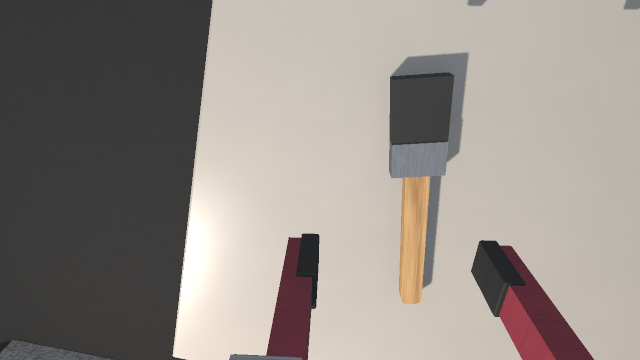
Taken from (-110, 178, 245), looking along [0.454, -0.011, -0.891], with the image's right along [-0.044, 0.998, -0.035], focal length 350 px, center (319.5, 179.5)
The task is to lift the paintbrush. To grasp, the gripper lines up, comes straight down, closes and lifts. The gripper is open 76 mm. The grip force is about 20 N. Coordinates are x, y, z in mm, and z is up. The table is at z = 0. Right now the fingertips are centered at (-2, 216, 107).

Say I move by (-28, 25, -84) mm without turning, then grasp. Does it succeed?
No.

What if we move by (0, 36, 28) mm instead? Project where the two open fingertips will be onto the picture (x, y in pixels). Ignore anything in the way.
(401, 297) and (585, 304)

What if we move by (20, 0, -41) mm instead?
(320, 233) and (442, 238)
